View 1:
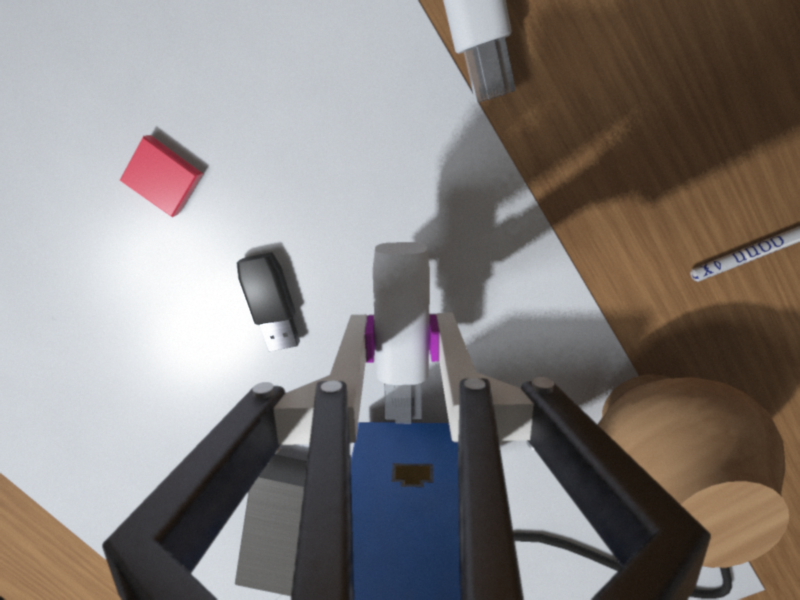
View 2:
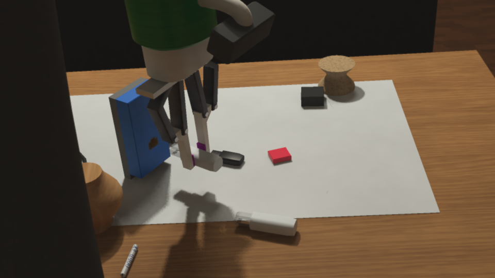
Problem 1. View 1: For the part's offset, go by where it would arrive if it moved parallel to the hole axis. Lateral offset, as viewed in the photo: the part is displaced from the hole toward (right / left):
Left

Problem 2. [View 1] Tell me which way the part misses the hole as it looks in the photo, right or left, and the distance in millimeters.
Left, 3 millimeters

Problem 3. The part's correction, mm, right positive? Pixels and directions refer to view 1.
3 mm
